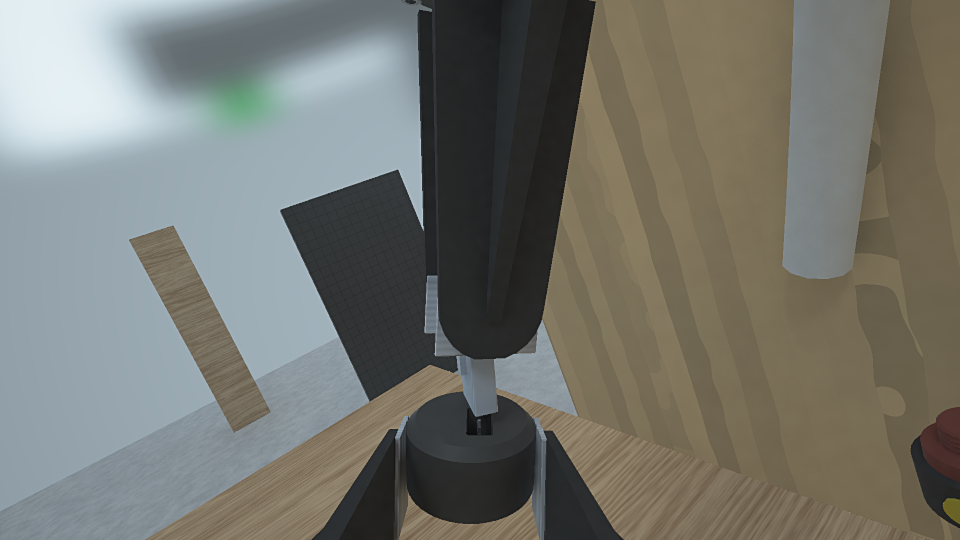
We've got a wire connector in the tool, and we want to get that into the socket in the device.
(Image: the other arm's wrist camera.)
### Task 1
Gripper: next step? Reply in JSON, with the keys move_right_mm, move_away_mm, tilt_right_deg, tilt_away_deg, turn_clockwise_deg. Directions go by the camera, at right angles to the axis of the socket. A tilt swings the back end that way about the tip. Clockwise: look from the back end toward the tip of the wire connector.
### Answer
{"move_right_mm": -0.1, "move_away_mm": -3.5, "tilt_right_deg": 6, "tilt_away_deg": 3, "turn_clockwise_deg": 15}

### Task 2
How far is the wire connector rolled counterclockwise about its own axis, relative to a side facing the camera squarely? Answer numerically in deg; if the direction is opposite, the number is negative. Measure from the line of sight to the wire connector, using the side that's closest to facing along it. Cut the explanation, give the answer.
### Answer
13

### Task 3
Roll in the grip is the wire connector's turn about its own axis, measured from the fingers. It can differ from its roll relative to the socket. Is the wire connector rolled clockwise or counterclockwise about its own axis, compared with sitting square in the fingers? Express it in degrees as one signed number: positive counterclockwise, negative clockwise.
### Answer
0

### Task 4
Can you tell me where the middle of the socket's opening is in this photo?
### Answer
(479, 421)

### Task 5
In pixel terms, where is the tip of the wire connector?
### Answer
(480, 402)

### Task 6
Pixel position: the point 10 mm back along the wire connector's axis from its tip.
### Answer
(476, 363)

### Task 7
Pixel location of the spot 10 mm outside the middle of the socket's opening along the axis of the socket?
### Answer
(480, 380)

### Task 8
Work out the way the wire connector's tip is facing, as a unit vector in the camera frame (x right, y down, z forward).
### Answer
[0.08, 0.97, 0.22]

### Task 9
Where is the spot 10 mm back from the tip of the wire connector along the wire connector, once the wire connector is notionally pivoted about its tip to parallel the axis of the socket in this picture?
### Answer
(481, 362)

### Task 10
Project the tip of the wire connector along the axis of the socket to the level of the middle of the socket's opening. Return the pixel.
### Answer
(480, 413)
